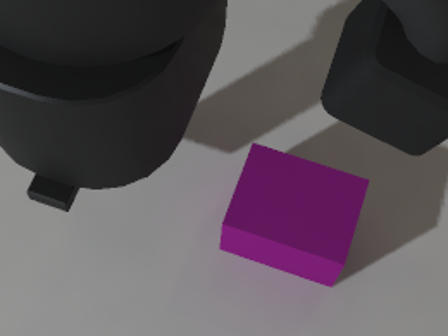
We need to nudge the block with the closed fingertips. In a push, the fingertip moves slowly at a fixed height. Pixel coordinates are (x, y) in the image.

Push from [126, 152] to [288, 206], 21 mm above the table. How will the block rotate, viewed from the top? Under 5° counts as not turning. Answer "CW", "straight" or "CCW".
straight
